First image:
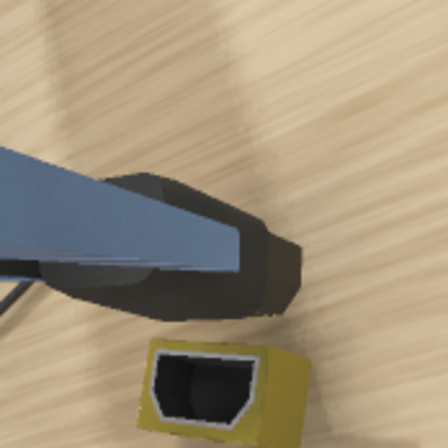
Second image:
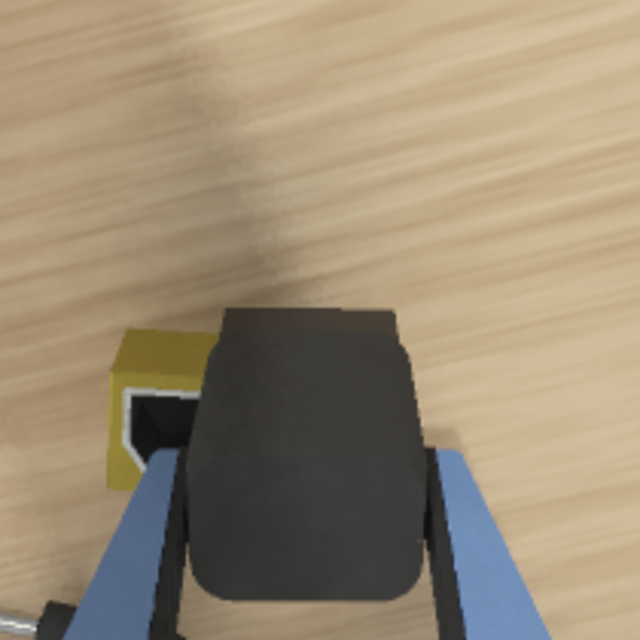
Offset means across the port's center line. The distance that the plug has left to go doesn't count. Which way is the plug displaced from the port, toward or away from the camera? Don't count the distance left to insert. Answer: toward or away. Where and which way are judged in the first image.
toward
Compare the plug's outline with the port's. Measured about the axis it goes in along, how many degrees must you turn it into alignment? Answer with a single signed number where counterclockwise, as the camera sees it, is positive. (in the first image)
-4 degrees
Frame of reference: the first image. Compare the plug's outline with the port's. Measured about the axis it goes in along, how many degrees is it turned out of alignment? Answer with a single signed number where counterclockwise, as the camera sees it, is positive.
+4 degrees
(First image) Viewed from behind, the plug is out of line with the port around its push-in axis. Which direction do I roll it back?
Clockwise
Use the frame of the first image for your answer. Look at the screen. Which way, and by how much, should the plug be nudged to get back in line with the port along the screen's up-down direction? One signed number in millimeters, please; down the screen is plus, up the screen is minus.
+22.6 mm
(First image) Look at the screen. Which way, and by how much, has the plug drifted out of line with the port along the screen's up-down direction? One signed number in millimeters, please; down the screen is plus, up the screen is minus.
-22.6 mm
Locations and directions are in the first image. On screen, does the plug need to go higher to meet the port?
No
